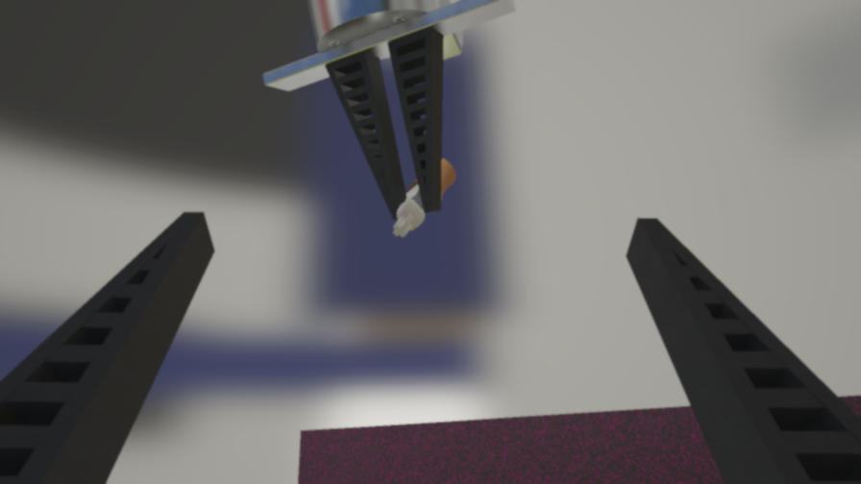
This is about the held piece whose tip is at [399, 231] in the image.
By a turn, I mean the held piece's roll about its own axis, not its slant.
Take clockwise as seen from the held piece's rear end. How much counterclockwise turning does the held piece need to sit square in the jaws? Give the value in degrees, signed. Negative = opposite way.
24
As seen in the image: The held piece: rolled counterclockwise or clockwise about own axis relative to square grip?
counterclockwise
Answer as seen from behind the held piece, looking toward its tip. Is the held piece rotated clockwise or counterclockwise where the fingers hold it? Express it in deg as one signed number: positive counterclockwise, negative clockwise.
-24
